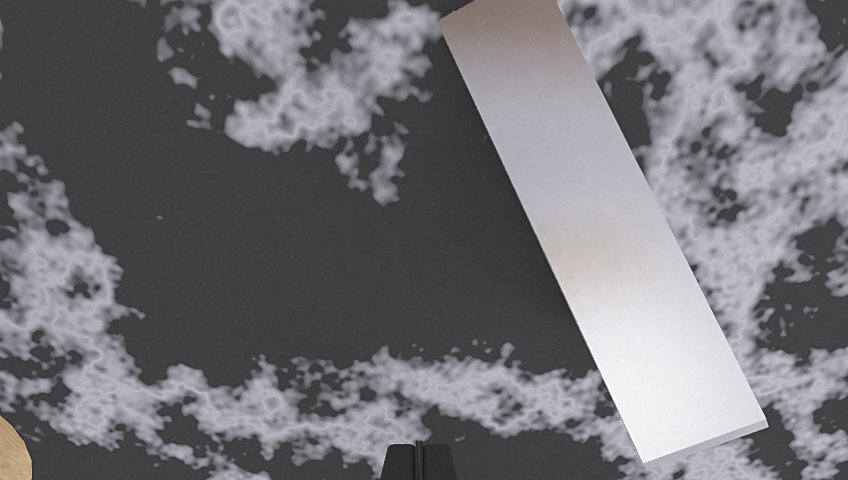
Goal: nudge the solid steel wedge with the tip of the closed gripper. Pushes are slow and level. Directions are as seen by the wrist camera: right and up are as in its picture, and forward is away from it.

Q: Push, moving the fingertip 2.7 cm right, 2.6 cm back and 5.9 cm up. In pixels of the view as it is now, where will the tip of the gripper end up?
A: [558, 208]

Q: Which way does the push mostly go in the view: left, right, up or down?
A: up

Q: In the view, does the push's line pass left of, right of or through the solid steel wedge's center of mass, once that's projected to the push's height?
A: Left of it

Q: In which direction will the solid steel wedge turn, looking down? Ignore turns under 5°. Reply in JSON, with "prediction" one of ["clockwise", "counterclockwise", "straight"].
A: {"prediction": "clockwise"}
